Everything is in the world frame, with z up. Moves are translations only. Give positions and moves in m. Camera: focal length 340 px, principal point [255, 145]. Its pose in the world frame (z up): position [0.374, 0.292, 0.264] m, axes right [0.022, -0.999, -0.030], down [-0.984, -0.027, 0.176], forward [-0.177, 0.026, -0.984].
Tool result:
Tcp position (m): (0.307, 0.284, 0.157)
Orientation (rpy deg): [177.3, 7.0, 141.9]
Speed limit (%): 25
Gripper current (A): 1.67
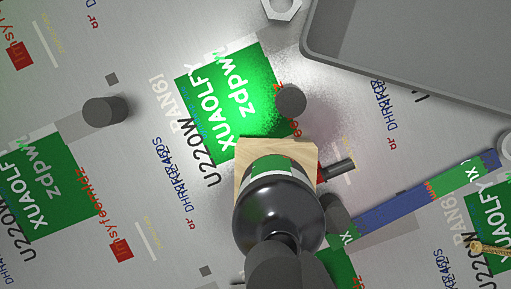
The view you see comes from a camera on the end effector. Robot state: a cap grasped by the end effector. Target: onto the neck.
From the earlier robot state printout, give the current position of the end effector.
(0.307, 0.284, 0.157)
